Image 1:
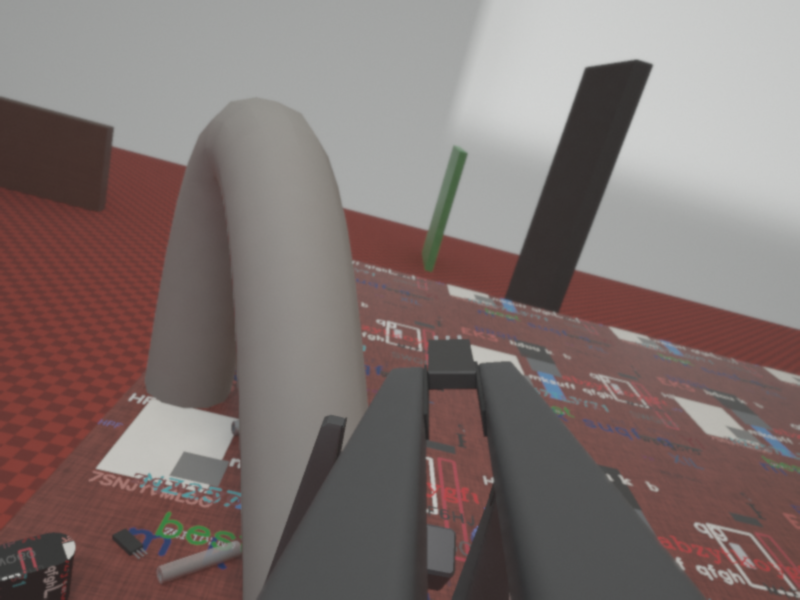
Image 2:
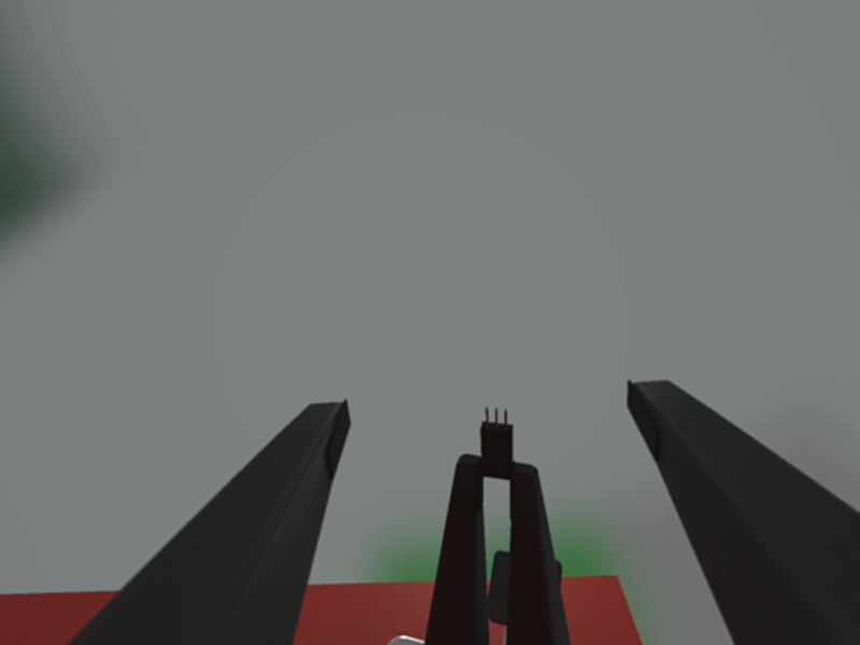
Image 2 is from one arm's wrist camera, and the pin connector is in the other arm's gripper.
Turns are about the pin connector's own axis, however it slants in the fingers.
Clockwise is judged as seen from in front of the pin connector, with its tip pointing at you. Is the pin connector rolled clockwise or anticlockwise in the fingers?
Anticlockwise
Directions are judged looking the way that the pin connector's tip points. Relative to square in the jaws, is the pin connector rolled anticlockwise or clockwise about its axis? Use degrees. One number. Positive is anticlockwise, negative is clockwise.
-4
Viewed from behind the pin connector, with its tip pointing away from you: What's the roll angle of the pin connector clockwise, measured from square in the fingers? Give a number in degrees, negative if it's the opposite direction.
4
